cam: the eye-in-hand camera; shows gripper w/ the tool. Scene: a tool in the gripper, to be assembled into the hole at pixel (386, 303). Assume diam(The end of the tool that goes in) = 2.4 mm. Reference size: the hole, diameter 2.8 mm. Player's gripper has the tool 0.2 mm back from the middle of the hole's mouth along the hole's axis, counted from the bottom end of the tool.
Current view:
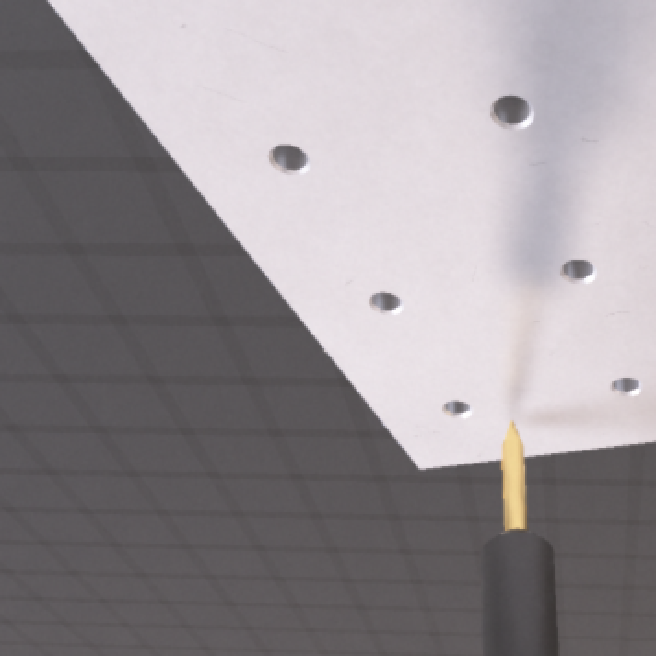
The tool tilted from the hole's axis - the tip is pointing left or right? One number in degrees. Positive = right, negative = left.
-4
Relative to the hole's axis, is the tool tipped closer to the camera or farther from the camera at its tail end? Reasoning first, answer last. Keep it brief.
Tip at (511, 421)
20 mm back along its center line: (517, 568)
If it were straight, that would be at (501, 584)
The difference has a component of 14.1 px closer to the camera
At about 3.93 px/mm, that's 14.1 / 3.93 = 3.6 mm
Its tail end leans asin(3.6 / 20) = 10° that way, so its tip points farther from the camera
Answer: closer
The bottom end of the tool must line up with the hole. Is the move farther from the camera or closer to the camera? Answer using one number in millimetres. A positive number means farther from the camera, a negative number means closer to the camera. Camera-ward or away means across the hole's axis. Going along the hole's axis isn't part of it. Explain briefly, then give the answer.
Tip at (511, 421), hole at (386, 303)
Gap along the axis ≈ 0.2 mm
Pushed straight in, it lands at (511, 420)
Its miss has a component of 102.0 px farther from the camera
Scale that way ≈ 5.48 px/mm
Offset = 102.0 / 5.48 = 18.6 mm
Answer: -18.6
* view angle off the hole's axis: 54 degrees
